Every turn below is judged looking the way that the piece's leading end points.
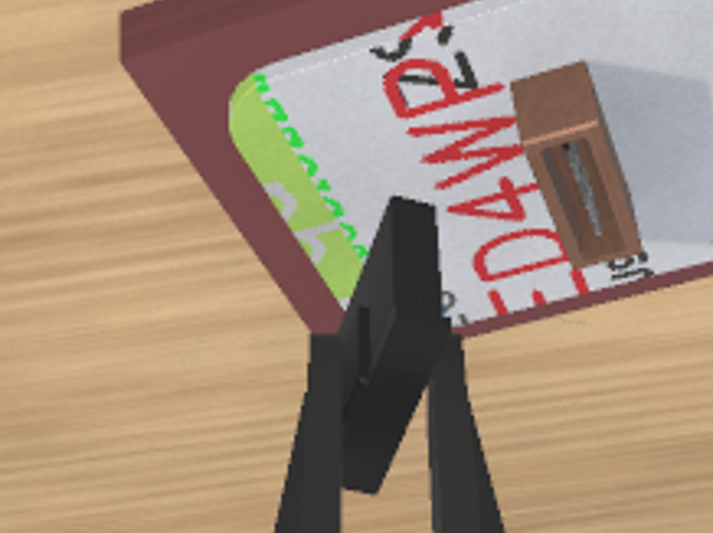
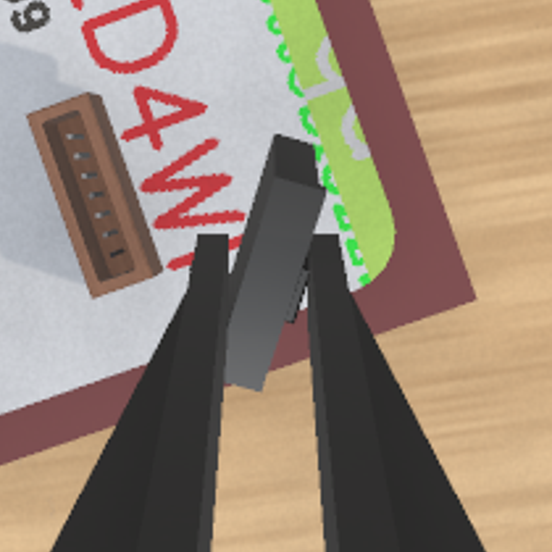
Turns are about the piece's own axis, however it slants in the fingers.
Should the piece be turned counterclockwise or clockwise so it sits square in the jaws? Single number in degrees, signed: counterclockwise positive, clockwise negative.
+17
